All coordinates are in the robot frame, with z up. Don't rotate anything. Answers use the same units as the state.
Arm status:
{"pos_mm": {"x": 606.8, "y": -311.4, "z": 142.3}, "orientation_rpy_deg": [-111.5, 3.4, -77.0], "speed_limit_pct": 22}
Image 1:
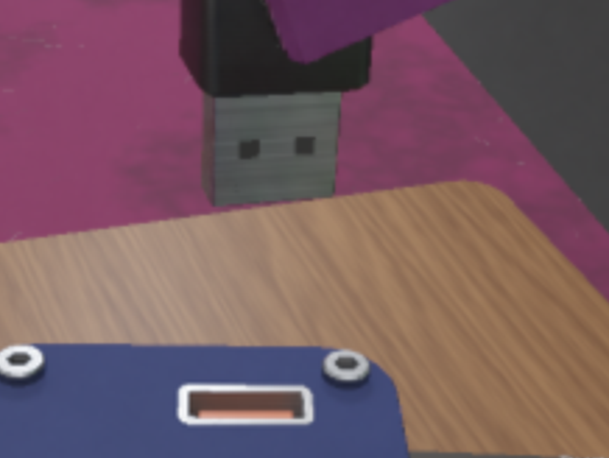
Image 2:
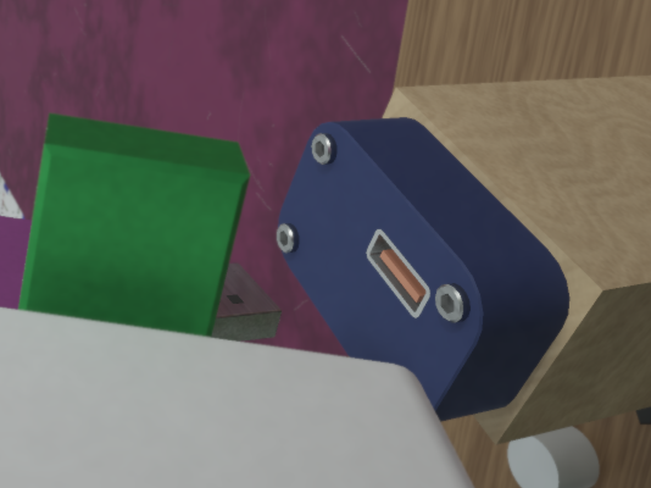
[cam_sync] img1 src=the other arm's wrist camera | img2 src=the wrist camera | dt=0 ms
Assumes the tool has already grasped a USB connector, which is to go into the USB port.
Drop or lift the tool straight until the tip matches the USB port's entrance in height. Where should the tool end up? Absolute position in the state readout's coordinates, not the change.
{"x": 606.8, "y": -311.4, "z": 116.7}
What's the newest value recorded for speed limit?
22%
